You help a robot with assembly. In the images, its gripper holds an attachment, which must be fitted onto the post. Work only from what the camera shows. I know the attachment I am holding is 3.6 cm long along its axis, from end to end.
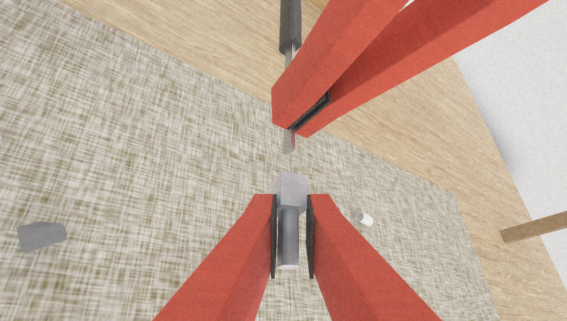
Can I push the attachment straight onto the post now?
Not yet. Roll the attachment 18 deg clockwise, as seen from its tail end. Then push it straight on.
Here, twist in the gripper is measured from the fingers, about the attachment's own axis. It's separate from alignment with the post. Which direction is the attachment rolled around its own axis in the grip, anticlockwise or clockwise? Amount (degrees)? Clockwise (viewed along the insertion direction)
19 deg clockwise
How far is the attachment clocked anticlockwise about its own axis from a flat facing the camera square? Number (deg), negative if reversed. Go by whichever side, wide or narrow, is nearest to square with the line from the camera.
-19
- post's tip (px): x=288, y=151
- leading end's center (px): x=288, y=180
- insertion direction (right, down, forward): [0.02, -0.89, 0.46]
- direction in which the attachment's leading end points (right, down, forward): [0.01, -0.89, 0.46]
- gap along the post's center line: 14.4 mm
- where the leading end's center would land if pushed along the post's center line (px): x=288, y=151
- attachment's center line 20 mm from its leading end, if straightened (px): x=287, y=225
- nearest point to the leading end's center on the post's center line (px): x=288, y=180
